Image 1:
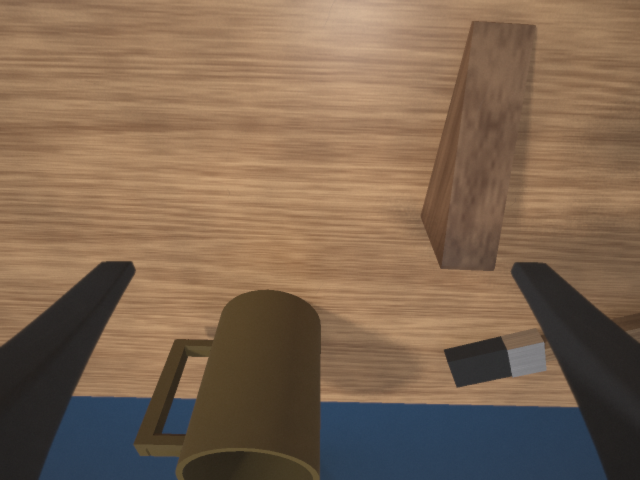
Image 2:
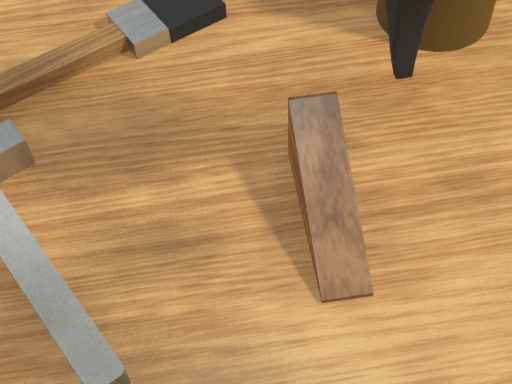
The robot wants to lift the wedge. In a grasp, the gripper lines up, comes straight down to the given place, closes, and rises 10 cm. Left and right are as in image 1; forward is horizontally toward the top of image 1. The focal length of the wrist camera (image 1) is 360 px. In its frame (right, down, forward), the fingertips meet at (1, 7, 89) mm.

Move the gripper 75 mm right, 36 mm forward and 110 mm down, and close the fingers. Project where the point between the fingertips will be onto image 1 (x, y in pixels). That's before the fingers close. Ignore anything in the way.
(500, 31)

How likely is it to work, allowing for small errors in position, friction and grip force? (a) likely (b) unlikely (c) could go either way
c

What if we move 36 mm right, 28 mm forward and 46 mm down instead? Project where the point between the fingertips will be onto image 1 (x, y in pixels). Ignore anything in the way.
(441, 95)

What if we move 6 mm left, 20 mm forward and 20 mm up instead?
(285, 260)
